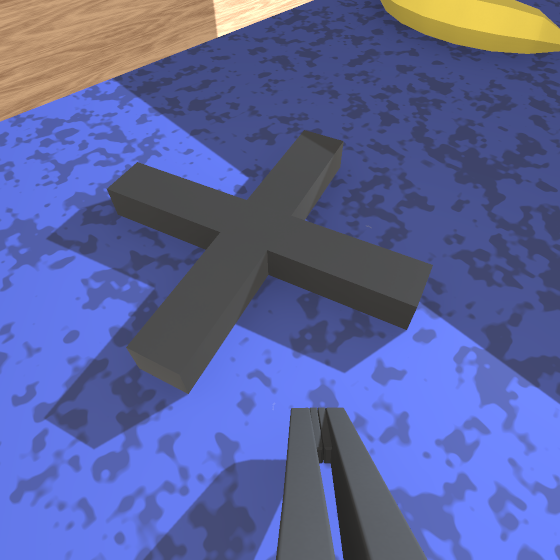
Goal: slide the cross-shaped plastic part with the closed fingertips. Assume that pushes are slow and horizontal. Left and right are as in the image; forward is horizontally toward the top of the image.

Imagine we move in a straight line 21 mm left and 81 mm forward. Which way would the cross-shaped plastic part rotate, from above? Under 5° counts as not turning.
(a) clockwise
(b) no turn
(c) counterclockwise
b

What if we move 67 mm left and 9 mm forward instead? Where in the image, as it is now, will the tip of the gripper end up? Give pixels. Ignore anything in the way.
(106, 385)

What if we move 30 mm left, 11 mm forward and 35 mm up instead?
(204, 323)
